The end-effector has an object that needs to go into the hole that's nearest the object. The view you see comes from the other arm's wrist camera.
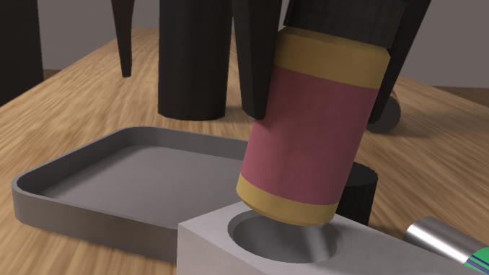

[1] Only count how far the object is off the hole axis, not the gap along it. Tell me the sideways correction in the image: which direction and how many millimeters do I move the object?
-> Right, 1.8 mm
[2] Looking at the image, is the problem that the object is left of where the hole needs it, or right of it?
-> It's left of it.
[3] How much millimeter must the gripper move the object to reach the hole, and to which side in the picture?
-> 1.8 mm to the right
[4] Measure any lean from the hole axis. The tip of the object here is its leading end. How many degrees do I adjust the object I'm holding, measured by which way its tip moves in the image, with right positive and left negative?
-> 8.8°
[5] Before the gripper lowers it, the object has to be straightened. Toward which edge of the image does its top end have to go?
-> Left
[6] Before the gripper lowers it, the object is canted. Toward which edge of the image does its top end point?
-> Right
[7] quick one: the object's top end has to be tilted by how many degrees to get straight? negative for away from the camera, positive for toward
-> +4.3°
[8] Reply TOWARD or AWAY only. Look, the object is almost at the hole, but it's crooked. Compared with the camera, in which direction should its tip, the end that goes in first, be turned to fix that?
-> AWAY
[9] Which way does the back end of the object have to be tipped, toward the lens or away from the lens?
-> Toward the lens
